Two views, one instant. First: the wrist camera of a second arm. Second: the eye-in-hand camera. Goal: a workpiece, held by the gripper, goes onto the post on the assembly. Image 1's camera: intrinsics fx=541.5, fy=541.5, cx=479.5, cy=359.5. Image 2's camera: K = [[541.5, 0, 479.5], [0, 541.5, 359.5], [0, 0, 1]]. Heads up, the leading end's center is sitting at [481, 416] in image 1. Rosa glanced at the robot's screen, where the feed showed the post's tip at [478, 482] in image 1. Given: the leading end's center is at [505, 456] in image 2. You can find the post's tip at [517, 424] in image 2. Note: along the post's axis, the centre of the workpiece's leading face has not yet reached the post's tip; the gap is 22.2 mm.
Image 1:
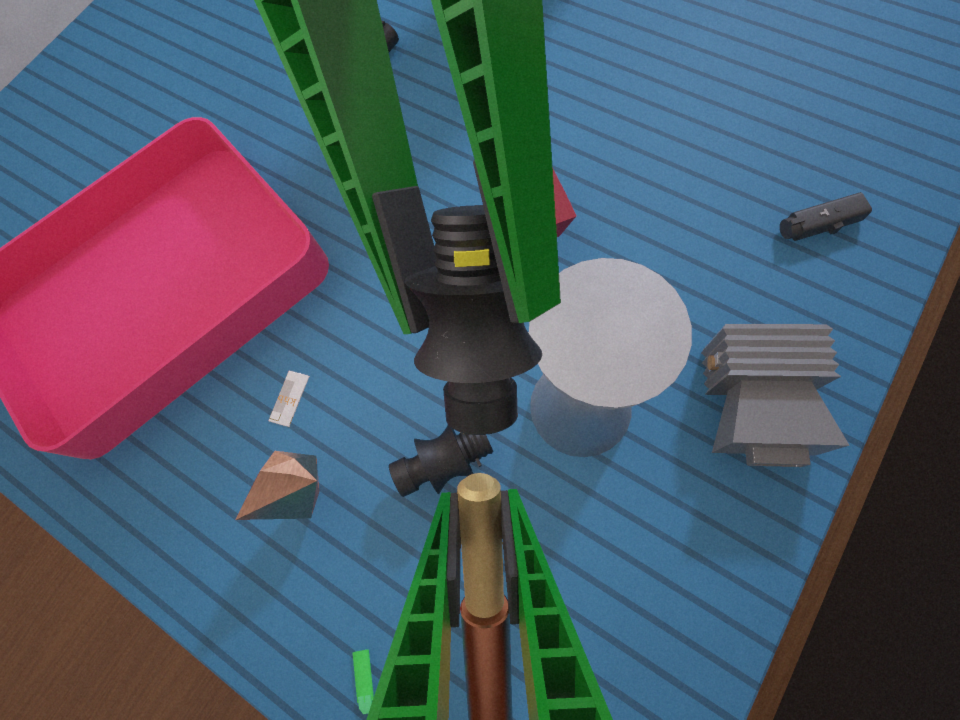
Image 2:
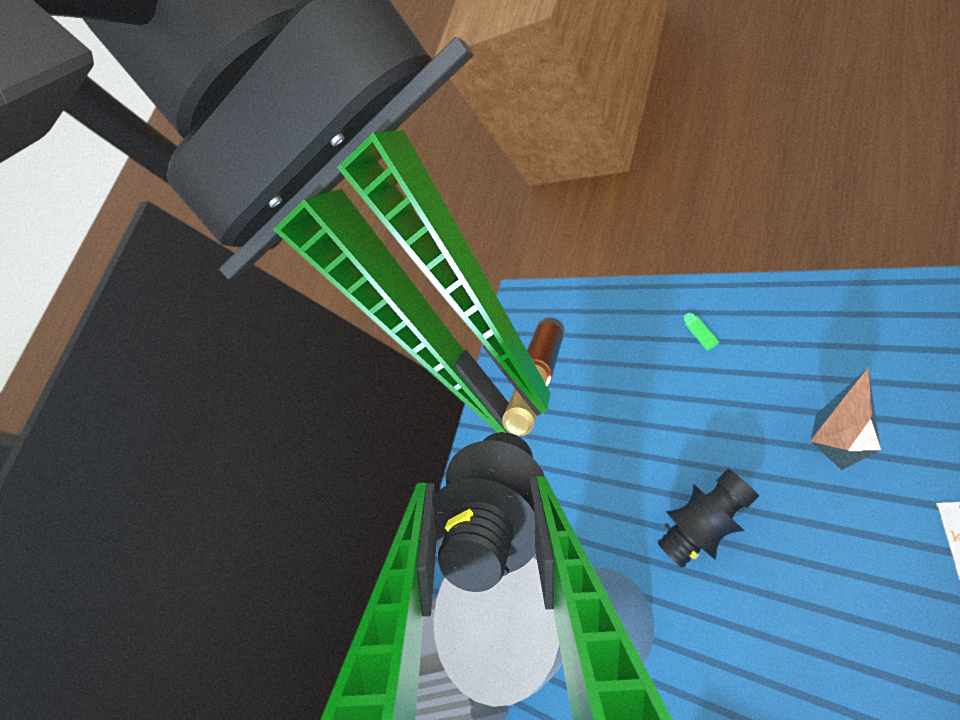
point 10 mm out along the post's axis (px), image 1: [477, 454]
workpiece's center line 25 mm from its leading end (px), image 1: [476, 336]
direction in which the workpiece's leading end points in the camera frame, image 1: [0.06, 0.92, 0.40]
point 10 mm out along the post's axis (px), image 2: [513, 436]
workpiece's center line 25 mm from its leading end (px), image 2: [492, 495]
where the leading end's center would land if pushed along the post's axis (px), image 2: [515, 428]
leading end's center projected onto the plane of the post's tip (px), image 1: [484, 479]

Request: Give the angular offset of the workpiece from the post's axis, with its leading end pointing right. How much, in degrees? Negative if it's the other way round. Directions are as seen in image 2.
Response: -1

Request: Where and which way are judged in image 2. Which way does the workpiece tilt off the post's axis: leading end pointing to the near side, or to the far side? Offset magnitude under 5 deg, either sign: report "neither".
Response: neither

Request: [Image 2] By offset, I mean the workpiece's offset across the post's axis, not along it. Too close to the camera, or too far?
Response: Too far.

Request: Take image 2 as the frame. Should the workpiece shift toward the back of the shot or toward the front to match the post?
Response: Toward the front
